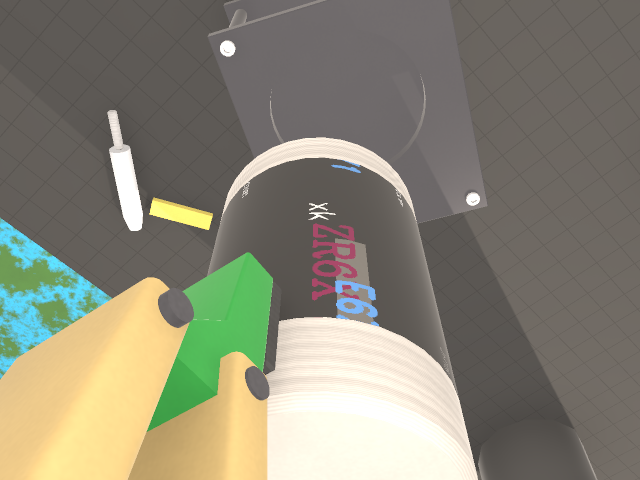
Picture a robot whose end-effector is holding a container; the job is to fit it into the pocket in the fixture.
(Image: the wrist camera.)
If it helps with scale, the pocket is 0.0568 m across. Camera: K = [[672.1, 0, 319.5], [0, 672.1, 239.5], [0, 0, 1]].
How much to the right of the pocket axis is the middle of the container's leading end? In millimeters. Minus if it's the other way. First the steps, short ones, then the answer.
Leading end at (318, 222), pocket at (347, 107)
Gap along the axis ≈ 70.1 mm
Pushed straight in, it lands at (318, 125)
Its miss has a component of 29.5 px to the left
Scale that way ≈ 2.72 px/mm
Offset = 29.5 / 2.72 = 10.8 mm
Answer: -10.8
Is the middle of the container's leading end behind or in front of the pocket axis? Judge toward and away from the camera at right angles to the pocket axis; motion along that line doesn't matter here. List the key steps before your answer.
Leading end at (318, 222), pocket at (347, 107)
Gap along the axis ≈ 70.1 mm
Pushed straight in, it lands at (318, 125)
Its miss has a component of 16.2 px away from the viewer
Scale that way ≈ 2.57 px/mm
Offset = 16.2 / 2.57 = 6.3 mm
Answer: Behind
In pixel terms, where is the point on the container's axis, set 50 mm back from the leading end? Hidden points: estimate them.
(318, 338)
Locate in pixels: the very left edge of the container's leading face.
(232, 225)
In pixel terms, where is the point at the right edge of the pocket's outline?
(425, 104)
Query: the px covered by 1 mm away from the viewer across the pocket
2.6
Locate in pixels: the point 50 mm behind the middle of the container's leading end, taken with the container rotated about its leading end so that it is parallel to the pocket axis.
(318, 338)
